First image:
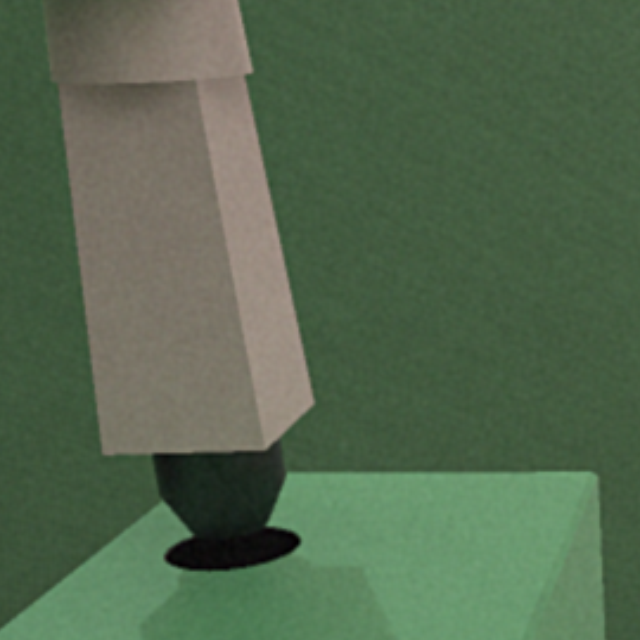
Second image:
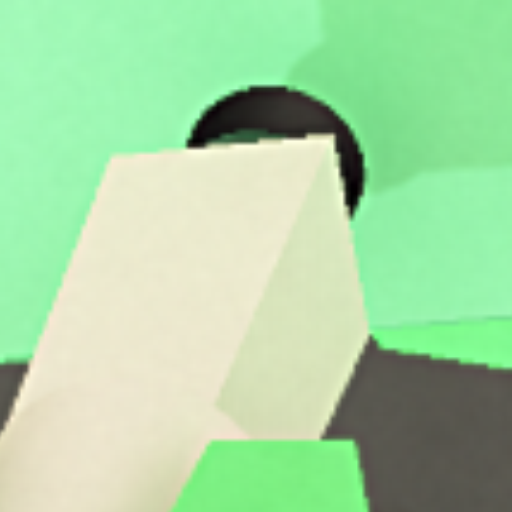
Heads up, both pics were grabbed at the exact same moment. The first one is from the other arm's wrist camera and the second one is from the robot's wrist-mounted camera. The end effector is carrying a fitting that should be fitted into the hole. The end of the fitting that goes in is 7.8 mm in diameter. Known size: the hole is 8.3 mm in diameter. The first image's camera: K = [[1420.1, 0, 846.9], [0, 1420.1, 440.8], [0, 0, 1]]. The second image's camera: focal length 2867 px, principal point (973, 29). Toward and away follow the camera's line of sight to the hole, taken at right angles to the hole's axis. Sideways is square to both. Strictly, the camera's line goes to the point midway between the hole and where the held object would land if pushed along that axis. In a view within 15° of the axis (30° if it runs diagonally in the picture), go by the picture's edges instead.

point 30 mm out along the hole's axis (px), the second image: (101, 481)
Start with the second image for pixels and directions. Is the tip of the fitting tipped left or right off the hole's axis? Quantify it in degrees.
3° left
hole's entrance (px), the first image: (233, 547)
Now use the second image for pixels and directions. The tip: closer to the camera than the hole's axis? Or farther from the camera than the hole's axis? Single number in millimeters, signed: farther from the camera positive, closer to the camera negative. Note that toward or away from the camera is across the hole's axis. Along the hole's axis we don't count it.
-0.1
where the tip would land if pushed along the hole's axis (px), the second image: (277, 168)
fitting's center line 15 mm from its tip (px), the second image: (205, 331)
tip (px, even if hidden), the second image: (270, 182)
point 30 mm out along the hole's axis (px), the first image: (177, 88)
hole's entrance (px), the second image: (274, 169)
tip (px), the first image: (230, 525)
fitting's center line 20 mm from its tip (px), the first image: (180, 227)
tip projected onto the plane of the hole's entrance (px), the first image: (233, 548)
